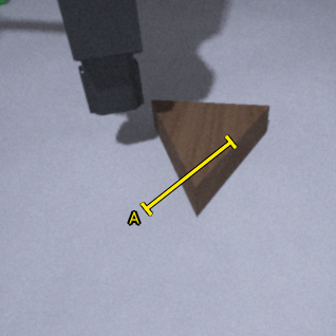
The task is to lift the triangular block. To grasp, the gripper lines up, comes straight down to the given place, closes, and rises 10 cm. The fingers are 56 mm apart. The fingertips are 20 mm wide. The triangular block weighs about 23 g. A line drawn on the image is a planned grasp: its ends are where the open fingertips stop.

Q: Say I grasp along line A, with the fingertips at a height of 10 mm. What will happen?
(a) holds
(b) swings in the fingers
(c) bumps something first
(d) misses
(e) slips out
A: c
